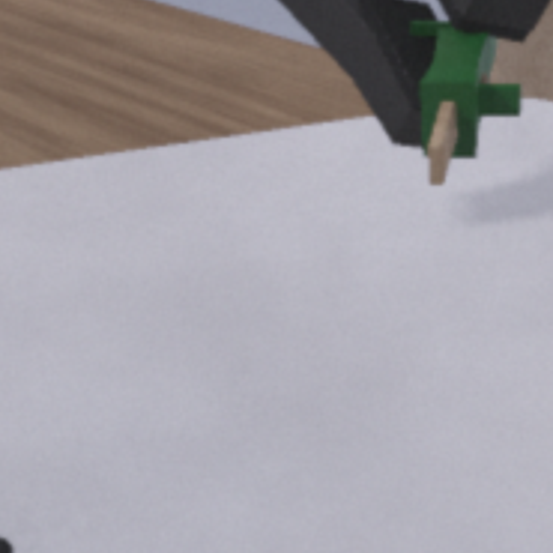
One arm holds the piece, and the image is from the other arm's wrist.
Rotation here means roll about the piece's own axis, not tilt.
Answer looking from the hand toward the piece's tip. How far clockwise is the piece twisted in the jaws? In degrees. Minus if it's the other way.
29
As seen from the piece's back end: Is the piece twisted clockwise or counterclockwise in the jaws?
clockwise
